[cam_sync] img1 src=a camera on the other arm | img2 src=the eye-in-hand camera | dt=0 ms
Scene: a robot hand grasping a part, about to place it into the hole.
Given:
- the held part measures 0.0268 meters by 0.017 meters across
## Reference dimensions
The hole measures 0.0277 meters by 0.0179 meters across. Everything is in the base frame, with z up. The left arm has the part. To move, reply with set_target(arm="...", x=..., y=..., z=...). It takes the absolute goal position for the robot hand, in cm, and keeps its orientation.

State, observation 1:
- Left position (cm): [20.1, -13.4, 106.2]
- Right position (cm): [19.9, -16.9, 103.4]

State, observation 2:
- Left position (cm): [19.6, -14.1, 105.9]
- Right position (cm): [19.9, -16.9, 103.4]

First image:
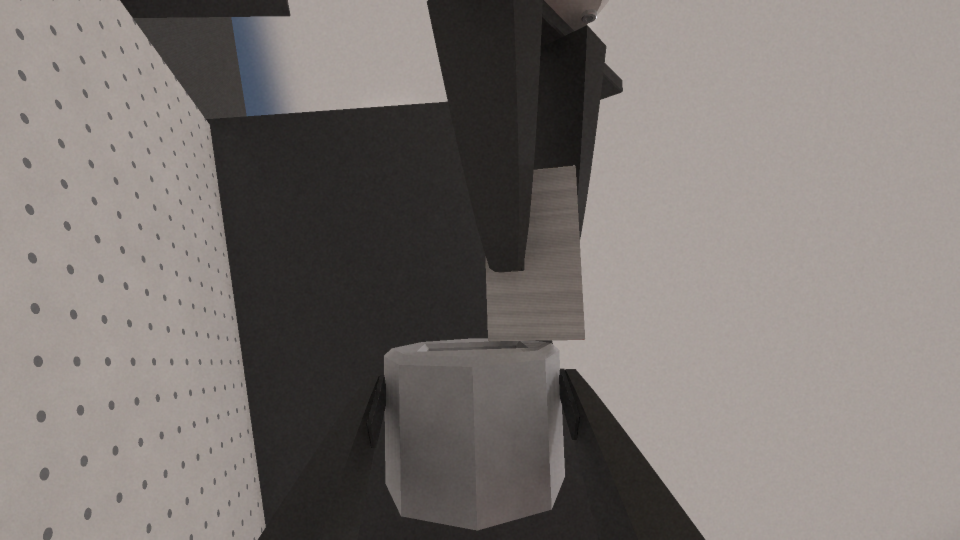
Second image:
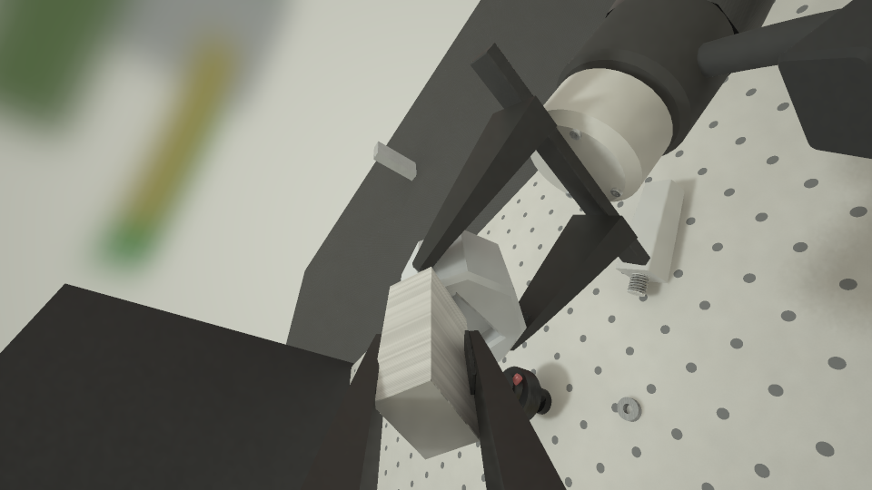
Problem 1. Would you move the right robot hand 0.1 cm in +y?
set_target(arm="right", x=19.9, y=-16.8, z=103.4)

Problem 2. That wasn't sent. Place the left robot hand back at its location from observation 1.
set_target(arm="left", x=20.1, y=-13.4, z=106.2)
